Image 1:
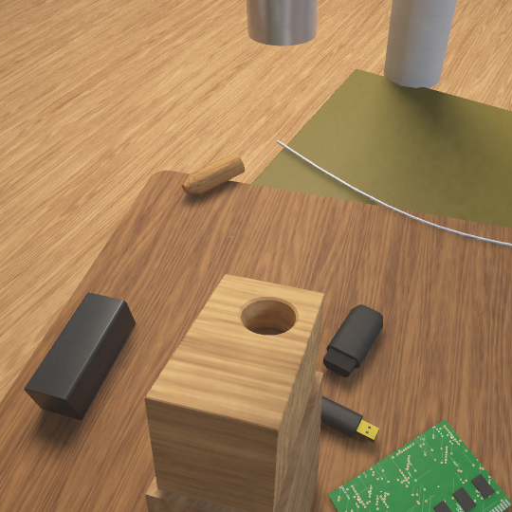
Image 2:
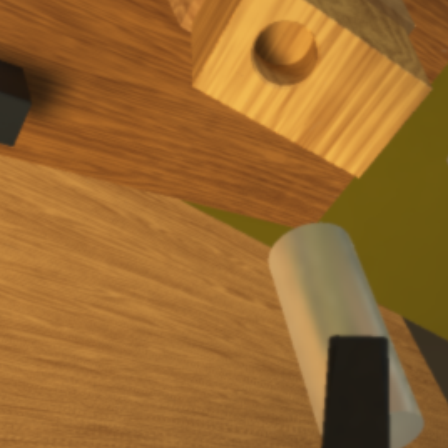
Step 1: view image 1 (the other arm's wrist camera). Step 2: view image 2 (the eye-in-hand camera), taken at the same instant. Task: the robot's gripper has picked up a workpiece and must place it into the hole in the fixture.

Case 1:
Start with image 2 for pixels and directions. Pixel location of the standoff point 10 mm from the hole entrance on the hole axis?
(289, 73)

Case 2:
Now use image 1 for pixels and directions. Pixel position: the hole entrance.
(268, 314)

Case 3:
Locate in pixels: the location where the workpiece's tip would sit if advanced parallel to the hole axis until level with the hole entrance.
(270, 307)

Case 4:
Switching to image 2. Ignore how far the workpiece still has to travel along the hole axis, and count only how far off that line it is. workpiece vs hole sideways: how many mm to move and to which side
3.0 mm, right

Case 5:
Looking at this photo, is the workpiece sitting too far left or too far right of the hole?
It's sitting too far left.

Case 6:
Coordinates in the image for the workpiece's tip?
(310, 254)

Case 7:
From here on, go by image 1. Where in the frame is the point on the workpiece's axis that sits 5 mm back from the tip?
(282, 11)

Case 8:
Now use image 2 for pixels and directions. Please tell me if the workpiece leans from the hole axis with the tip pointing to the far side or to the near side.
Near side

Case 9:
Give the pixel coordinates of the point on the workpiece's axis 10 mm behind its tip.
(323, 292)

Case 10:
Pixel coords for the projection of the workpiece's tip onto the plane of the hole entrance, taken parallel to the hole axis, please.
(273, 50)

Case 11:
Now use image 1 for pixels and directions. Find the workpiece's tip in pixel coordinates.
(282, 32)

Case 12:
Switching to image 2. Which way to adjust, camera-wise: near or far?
Far.

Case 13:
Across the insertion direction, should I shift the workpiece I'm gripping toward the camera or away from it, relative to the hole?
I should shift it away from the camera.

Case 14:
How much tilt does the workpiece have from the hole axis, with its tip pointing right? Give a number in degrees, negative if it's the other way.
-7

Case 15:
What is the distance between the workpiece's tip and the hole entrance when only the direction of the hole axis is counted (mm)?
86.3

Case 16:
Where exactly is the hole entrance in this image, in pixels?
(286, 56)

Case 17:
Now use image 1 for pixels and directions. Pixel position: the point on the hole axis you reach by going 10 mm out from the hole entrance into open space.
(269, 290)
